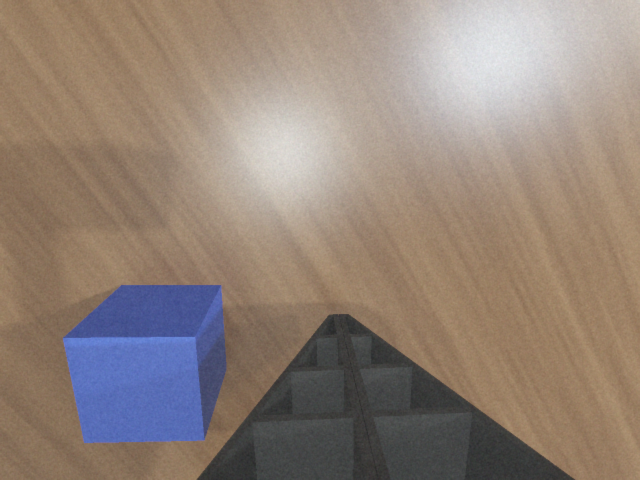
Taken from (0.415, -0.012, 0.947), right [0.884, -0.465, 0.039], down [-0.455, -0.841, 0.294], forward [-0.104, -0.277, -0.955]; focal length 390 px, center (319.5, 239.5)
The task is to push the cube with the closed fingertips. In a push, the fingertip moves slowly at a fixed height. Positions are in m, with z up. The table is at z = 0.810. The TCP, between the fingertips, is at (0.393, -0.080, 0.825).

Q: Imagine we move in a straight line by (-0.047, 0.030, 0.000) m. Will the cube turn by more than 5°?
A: Yes.

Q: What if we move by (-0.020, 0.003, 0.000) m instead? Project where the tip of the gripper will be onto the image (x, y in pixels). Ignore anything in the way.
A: (285, 347)

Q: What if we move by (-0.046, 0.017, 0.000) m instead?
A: (201, 347)

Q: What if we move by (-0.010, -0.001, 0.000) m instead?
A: (314, 344)

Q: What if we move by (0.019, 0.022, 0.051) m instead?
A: (392, 333)

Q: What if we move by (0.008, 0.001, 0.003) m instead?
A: (357, 323)
